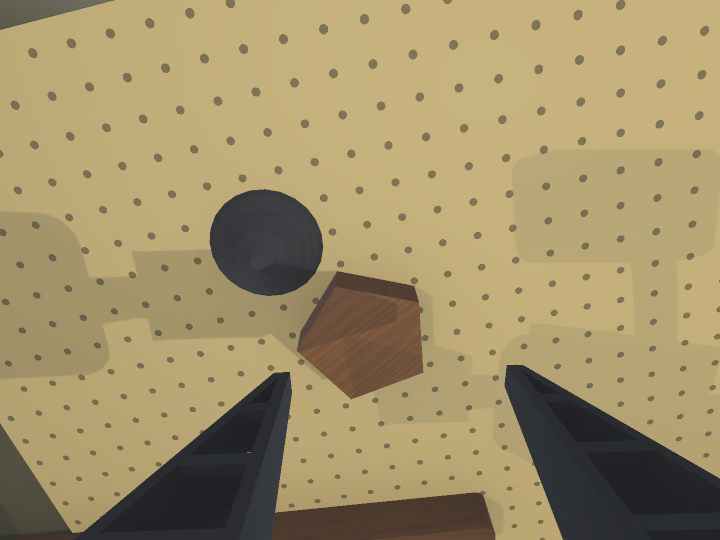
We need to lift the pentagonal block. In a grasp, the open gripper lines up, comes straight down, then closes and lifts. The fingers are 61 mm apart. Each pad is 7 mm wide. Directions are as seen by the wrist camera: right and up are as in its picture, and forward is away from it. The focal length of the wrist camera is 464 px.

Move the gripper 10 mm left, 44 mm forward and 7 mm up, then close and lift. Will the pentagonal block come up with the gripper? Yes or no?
Yes
